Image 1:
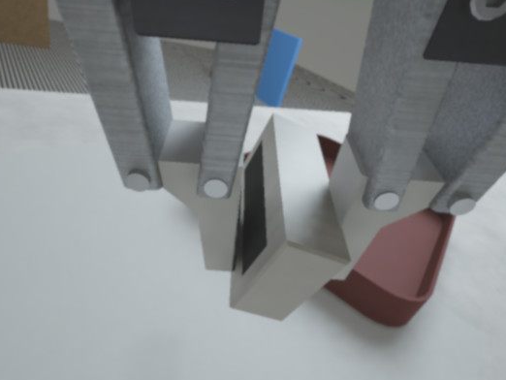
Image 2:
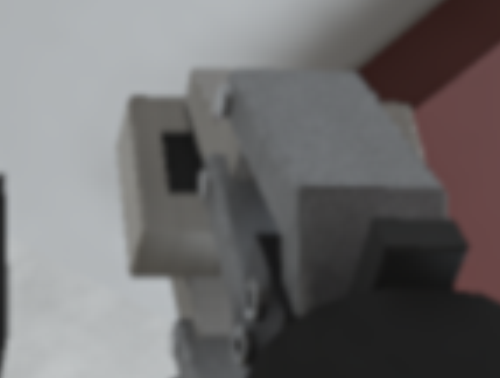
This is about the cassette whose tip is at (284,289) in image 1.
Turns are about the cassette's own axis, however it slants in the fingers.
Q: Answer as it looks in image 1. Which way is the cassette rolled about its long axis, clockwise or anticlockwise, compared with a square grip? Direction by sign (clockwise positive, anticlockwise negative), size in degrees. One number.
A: 20
